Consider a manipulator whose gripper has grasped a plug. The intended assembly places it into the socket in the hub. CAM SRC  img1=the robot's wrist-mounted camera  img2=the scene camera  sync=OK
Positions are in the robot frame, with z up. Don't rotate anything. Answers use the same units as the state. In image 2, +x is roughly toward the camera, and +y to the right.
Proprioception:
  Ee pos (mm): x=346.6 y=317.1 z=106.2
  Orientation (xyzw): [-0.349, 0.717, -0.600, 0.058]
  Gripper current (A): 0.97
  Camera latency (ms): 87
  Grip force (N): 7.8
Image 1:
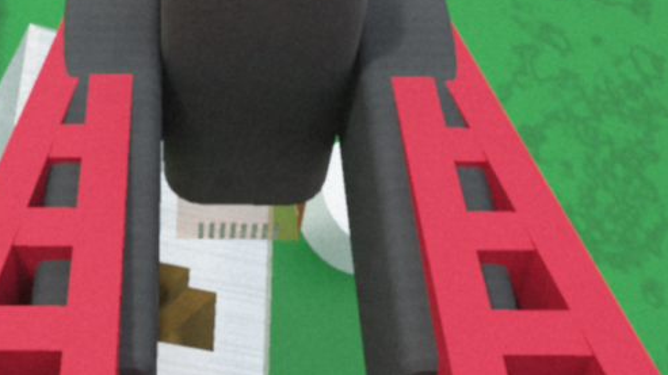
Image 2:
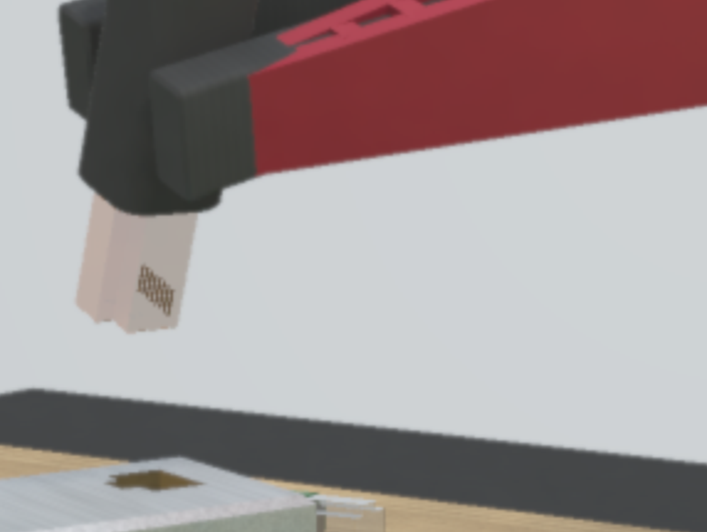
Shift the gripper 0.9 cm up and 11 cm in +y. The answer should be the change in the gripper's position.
x=0.0 y=110.0 z=9.0
